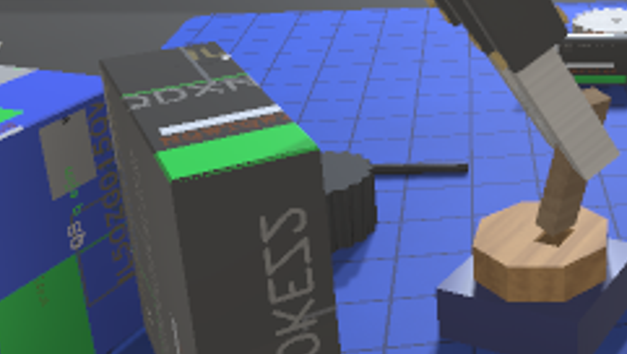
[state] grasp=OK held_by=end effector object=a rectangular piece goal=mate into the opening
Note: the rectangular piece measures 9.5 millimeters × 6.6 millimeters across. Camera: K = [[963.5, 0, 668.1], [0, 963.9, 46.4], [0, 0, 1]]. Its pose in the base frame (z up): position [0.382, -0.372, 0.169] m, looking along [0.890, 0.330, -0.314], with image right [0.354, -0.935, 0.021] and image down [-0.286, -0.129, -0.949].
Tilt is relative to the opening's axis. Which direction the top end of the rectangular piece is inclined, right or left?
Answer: It is inclined to the right.
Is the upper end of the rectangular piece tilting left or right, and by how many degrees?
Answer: Right, 14 degrees
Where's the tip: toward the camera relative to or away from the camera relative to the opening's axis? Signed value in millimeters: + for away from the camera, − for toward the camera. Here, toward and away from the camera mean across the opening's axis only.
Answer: -14.7
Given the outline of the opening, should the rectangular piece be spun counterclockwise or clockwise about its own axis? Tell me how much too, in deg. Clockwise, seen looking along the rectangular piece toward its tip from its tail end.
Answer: Unclear from this view: probably between 4° clockwise and 31° counterclockwise. I'd look again from closer, or from another side.
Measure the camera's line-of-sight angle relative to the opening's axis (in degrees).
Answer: 61°
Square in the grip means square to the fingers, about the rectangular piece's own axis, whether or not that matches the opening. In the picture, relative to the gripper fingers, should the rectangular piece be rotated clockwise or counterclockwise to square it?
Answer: It should be rotated clockwise.
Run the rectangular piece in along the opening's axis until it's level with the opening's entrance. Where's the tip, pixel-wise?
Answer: (555, 261)
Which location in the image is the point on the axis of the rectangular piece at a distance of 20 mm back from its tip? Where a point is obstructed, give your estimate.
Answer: (572, 163)
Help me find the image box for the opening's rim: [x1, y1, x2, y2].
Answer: [535, 225, 573, 245]
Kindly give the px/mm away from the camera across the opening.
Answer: 1.7
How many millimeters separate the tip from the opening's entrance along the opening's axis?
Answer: 11.6 mm
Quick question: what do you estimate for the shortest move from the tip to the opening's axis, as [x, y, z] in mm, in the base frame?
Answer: [12.9, 6.9, 0.0]
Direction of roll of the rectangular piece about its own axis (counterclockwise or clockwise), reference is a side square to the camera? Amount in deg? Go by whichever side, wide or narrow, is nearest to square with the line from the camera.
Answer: Hard to tell from this view: somewhere between 42° clockwise and 7° clockwise. A closer look or another angle would help.
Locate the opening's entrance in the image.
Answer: (554, 235)
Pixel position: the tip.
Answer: (555, 224)
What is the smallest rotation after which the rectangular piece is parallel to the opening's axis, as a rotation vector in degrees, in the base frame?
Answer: [-15, 0, 0]
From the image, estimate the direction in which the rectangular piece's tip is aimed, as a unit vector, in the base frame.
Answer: [0.00, 0.26, -0.96]
